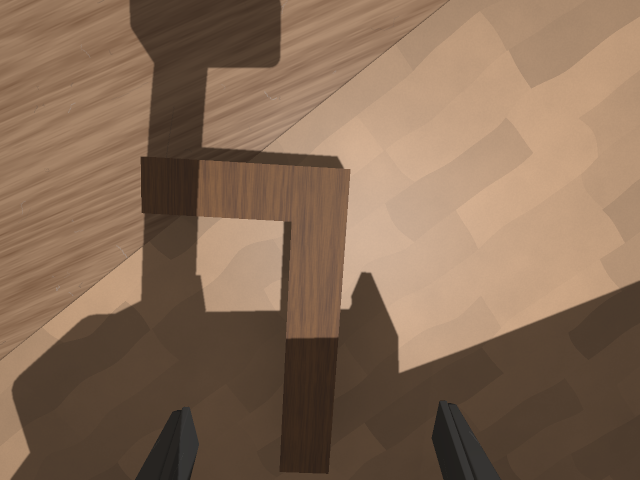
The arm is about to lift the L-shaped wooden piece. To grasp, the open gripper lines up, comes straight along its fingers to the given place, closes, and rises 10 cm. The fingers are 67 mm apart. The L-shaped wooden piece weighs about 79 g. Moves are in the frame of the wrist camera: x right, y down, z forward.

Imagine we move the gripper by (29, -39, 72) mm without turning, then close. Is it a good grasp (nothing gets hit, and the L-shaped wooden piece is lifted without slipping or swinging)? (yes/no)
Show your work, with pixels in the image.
Open fingertips: (307, 267) and (453, 264)
Their height above the table: 15 mm
Way in: a finger hits the L-shaped wooden piece at (306, 303).
Answer: no

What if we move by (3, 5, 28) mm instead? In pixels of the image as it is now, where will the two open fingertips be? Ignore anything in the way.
(228, 402) and (420, 397)

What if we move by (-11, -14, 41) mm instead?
(198, 337) and (374, 333)

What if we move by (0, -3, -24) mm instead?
(160, 462) and (465, 454)

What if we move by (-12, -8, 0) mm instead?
(152, 396) and (392, 390)

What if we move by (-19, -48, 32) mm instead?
(169, 248) and (356, 245)
